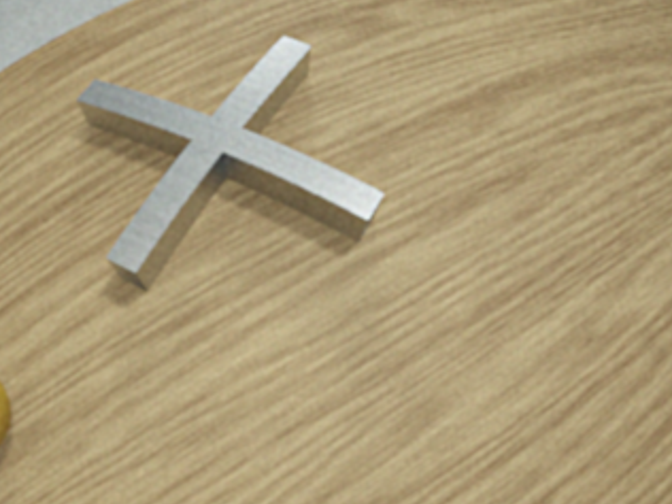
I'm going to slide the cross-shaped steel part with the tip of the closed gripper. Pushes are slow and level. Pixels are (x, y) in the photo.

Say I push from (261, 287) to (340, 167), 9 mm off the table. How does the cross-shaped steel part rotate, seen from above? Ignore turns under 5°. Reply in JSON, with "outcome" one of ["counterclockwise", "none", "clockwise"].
{"outcome": "counterclockwise"}

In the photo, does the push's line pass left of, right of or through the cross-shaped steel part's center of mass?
Right of it

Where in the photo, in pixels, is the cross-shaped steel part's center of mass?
(219, 147)
